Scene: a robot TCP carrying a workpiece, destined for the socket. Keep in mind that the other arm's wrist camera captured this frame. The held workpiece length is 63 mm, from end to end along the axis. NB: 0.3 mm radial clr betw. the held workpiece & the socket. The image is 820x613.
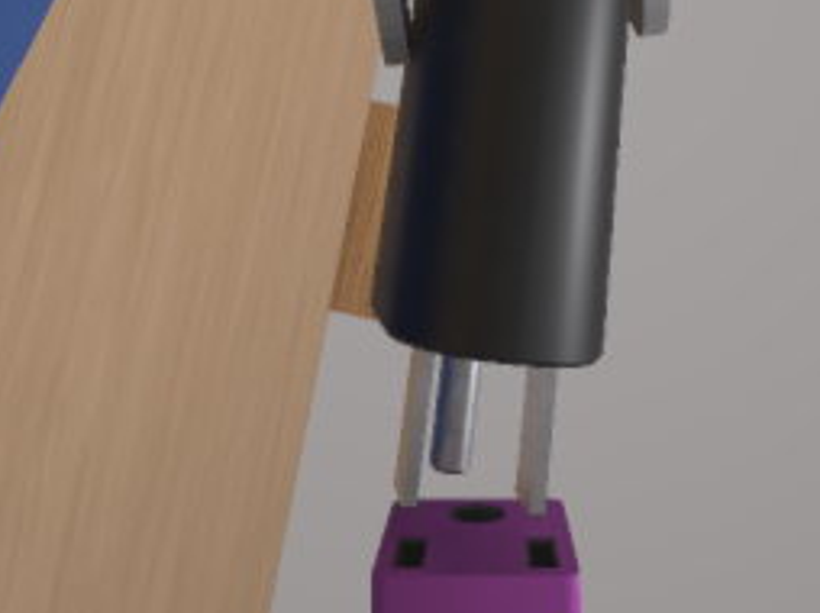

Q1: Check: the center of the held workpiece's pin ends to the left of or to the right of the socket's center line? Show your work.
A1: Tip at [458, 486], socket at [477, 532]
Gap along the axis ≈ 3.8 mm
Pushed straight in, it lands at [458, 528]
Its miss has a component of 19.0 px to the left
Scale that way ≈ 9.73 px/mm
Offset = 19.0 / 9.73 = 2.0 mm
Answer: Left

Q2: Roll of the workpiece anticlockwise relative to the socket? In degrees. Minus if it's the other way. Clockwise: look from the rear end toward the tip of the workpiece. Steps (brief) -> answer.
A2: Across its tip, its midline runs from [391, 482] to [523, 491]
Matched to the socket, that would run from [391, 477] to [525, 495]
So it's rolled about 12° anticlockwise
Answer: 12

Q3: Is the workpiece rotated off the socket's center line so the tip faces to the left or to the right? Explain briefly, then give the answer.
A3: Tip at [458, 486]
50 mm back along its center line: [511, 19]
If it were straight, that would be at [462, 16]
The difference has a component of 49.2 px to the right
At about 8.34 px/mm, that's 49.2 / 8.34 = 5.9 mm
Its rear end leans asin(5.9 / 50) = 7° that way, so its tip points to the left
Answer: Left

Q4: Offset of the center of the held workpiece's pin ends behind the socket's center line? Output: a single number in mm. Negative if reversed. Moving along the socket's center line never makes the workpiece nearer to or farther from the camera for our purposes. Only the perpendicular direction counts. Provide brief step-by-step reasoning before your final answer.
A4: Tip at [458, 486], socket at [477, 532]
Gap along the axis ≈ 3.8 mm
Pushed straight in, it lands at [458, 528]
Its miss has a component of 4.6 px away from the viewer
Scale that way ≈ 3.5 px/mm
Offset = 4.6 / 3.5 = 1.3 mm
Answer: 1.3
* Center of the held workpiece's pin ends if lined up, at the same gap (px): [477, 490]
